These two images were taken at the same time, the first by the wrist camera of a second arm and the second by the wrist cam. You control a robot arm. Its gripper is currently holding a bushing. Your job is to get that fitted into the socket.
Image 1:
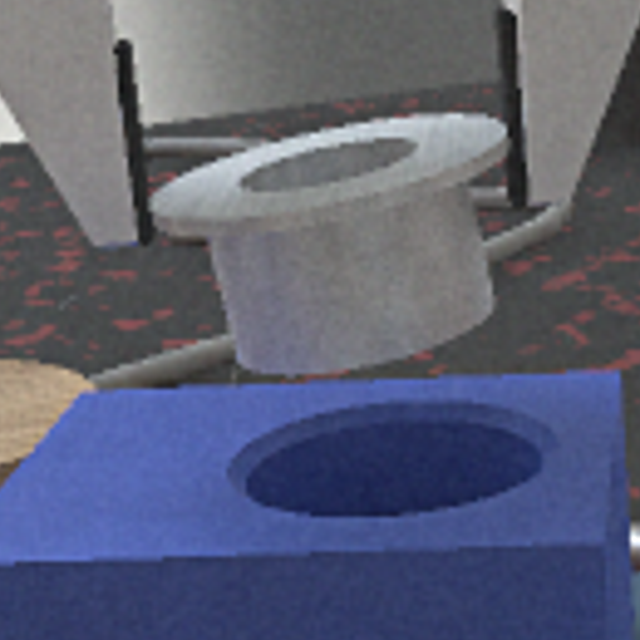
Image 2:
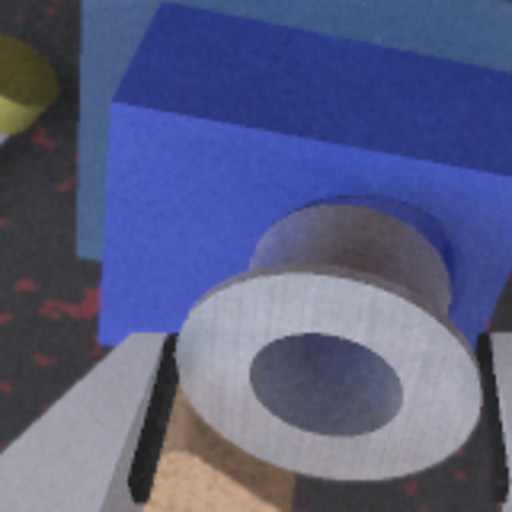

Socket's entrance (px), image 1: [393, 454]
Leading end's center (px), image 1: [366, 327]
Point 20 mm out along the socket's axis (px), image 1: [378, 296]
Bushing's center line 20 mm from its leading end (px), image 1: [330, 173]
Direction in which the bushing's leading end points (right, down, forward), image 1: [0.18, 0.93, 0.32]
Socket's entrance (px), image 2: [359, 277]
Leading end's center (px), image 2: [350, 282]
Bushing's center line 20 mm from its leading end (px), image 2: [327, 381]
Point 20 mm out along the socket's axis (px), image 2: [356, 365]
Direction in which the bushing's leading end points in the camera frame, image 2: [0.13, -0.55, 0.82]
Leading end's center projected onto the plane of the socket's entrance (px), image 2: [352, 229]
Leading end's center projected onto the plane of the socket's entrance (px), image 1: [375, 424]
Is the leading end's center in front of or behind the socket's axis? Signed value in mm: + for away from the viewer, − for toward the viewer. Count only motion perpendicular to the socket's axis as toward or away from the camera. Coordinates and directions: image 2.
-11.9
